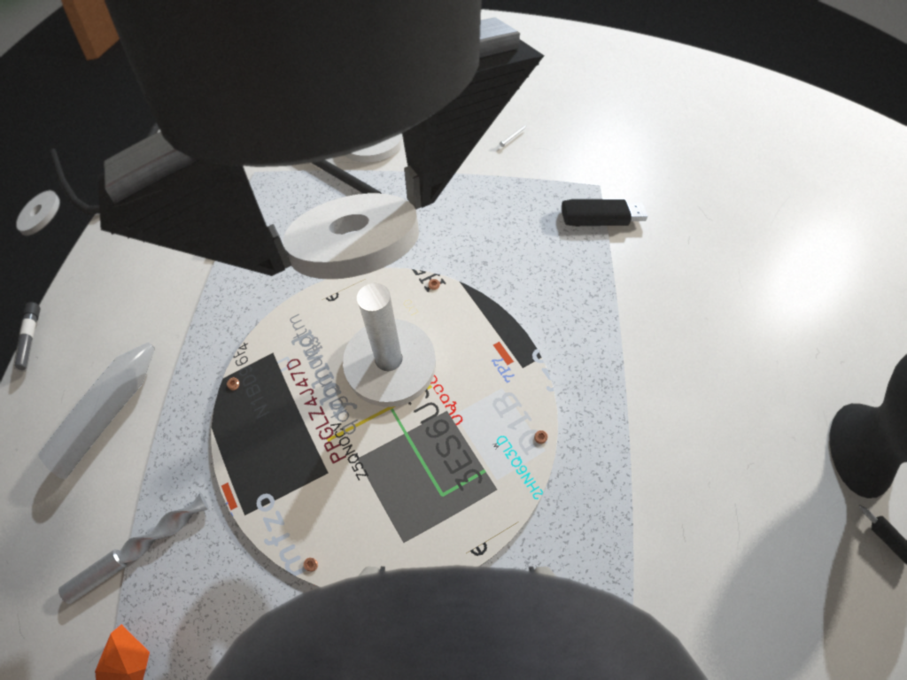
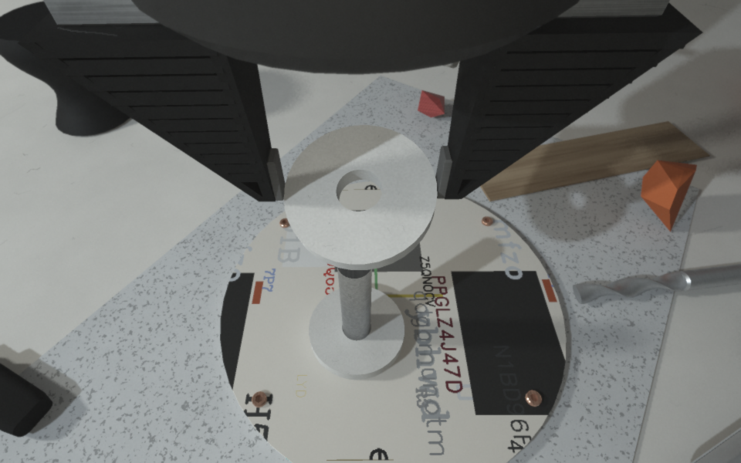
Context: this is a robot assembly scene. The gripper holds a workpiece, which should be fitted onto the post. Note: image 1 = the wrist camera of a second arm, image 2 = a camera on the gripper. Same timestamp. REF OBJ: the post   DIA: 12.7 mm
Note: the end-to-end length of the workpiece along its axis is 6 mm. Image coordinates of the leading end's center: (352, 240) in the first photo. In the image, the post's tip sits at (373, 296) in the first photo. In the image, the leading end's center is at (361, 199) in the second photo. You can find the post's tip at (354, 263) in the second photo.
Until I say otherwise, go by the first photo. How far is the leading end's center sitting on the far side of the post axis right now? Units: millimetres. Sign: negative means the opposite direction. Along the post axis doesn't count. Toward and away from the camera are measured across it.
-0.6
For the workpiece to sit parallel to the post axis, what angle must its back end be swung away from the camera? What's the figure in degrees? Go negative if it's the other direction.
-19
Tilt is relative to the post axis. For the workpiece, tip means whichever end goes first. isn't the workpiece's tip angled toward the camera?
yes
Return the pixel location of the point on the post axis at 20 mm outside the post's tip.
(366, 263)
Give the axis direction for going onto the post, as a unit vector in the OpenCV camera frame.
[0.00, 0.50, 0.87]
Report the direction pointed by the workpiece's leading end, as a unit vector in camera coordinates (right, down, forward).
[0.08, 0.74, 0.66]
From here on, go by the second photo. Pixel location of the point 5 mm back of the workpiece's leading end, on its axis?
(359, 192)
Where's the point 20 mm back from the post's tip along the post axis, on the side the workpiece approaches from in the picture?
(353, 228)
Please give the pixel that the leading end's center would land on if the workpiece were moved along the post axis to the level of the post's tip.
(361, 263)
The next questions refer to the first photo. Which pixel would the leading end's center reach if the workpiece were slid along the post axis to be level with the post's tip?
(367, 299)
